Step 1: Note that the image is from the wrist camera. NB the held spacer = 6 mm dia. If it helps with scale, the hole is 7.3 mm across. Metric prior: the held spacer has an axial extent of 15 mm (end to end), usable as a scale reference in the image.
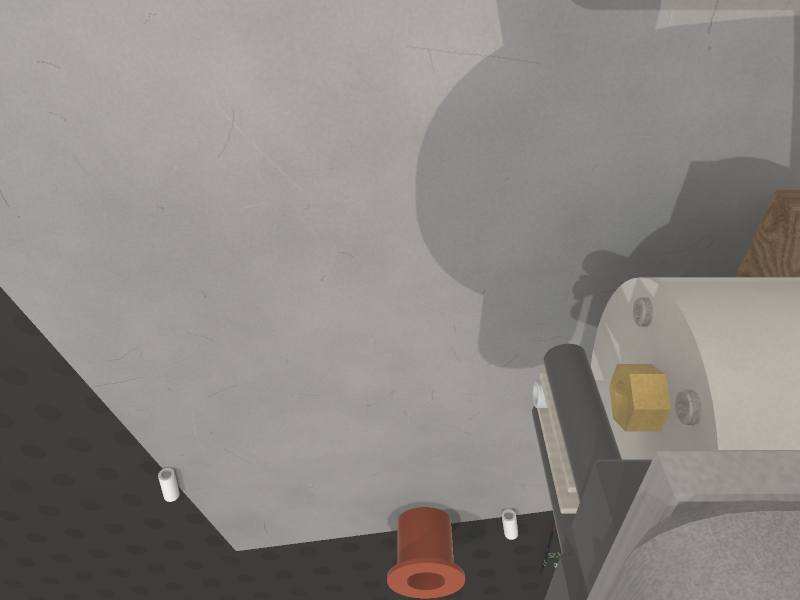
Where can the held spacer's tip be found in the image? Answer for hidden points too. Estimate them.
(603, 394)

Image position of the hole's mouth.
(621, 397)

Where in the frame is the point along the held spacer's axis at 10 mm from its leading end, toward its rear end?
(557, 394)

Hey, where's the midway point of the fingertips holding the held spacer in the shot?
(557, 384)

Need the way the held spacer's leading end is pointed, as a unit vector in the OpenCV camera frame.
[1.00, 0.00, 0.00]

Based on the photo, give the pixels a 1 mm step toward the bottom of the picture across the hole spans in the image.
4.6

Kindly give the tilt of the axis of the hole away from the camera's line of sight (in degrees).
70

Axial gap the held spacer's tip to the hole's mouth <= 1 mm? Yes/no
no

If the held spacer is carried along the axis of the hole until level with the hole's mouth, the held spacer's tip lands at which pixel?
(620, 394)

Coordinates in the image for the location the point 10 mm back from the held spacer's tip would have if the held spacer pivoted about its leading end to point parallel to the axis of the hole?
(557, 394)
